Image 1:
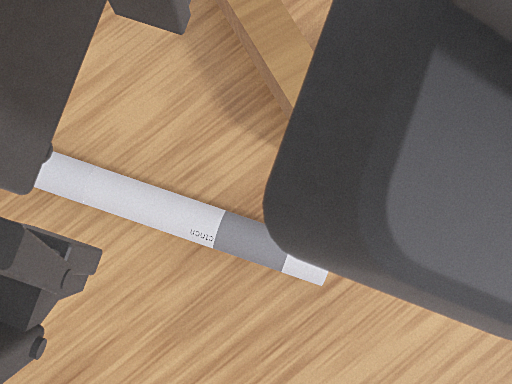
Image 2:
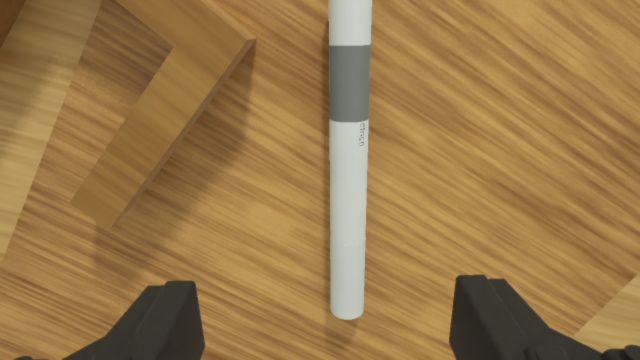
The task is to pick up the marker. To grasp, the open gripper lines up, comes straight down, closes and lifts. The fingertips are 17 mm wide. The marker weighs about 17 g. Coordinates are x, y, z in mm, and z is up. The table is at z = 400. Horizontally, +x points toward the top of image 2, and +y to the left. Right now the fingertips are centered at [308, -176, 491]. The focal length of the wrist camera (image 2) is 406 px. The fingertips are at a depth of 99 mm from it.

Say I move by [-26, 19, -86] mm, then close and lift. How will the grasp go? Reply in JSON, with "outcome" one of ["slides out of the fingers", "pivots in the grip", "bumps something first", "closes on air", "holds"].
{"outcome": "bumps something first"}
